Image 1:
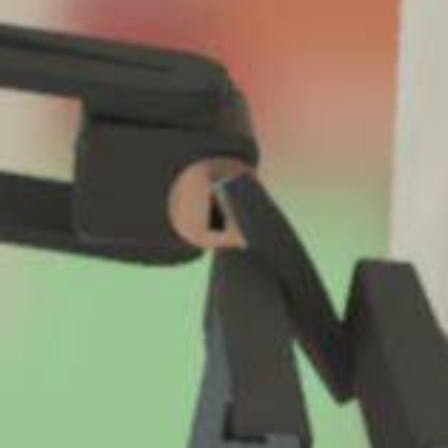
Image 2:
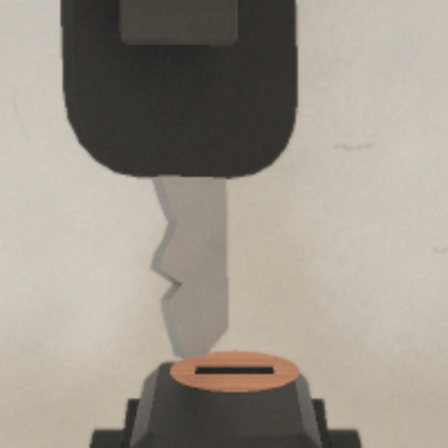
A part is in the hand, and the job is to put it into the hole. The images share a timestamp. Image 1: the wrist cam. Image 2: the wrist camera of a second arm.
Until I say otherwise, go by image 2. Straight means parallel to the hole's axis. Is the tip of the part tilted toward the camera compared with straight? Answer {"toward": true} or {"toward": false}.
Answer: {"toward": true}

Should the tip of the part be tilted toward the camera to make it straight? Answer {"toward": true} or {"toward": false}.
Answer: {"toward": false}

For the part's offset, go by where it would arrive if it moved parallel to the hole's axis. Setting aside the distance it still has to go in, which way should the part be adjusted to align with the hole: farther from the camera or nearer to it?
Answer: Farther

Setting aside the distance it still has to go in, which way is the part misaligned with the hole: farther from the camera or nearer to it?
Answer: Nearer

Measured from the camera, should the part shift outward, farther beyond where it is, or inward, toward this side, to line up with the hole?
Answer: Outward

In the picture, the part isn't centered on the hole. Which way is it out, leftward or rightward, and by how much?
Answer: Leftward, 5.0 mm

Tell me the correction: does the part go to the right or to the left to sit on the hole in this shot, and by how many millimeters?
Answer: To the right, 5.0 millimeters

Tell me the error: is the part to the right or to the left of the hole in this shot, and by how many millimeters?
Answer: To the left, 5.0 millimeters
